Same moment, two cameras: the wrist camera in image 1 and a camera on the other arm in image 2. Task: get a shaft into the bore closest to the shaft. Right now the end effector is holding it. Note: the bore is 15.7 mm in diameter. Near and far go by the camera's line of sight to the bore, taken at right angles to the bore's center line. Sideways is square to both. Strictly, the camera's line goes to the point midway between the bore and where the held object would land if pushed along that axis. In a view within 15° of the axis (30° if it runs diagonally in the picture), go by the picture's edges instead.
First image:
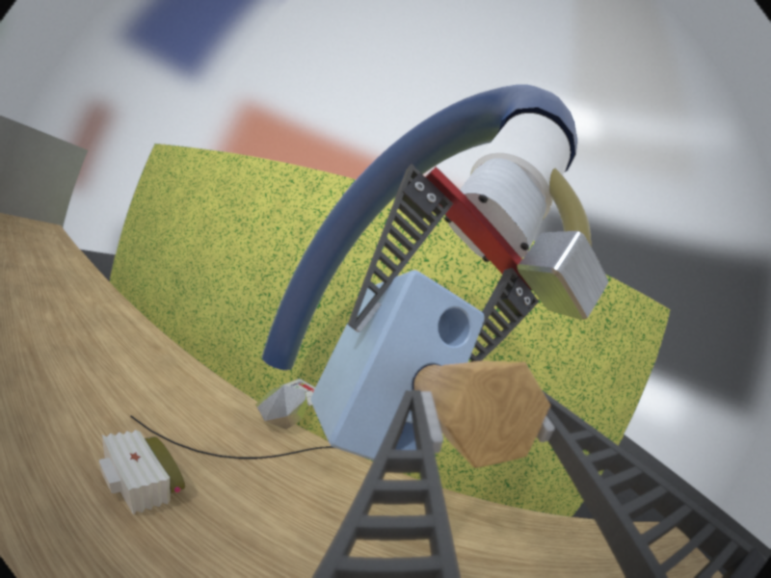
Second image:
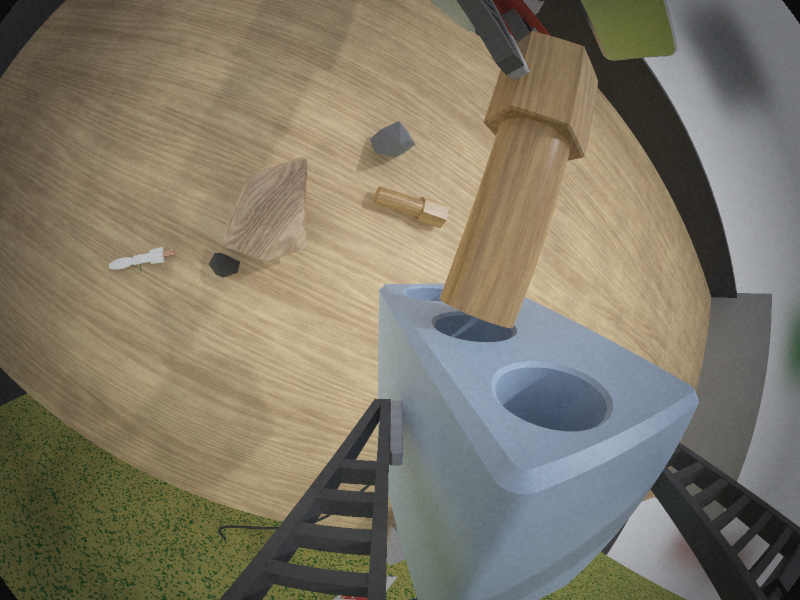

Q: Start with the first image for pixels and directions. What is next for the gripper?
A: Tilt the shaft's tail end 18° away from the camera, pivoting on its tip. Then guide it straight in.
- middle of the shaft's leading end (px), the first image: (434, 385)
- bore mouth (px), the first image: (430, 384)
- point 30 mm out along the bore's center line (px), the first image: (478, 400)
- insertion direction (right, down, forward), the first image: [-0.35, 0.11, 0.93]
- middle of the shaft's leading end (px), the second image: (476, 312)
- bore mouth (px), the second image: (474, 324)
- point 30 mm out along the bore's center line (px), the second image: (486, 166)
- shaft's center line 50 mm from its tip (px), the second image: (545, 94)
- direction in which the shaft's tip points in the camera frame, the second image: [-0.33, 0.93, 0.15]
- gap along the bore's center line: 3 mm
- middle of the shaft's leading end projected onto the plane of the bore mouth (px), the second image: (474, 324)
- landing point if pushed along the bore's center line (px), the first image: (430, 383)
